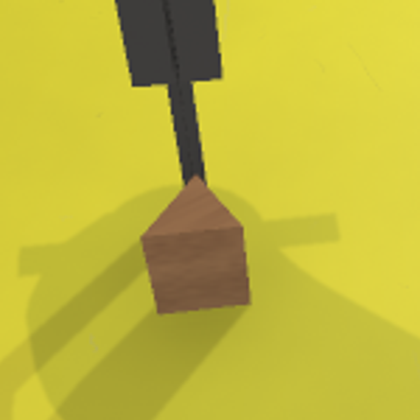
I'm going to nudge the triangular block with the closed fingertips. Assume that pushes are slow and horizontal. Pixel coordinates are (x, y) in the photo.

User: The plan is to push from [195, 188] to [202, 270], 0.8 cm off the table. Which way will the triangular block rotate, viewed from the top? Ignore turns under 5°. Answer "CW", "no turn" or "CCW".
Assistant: CW
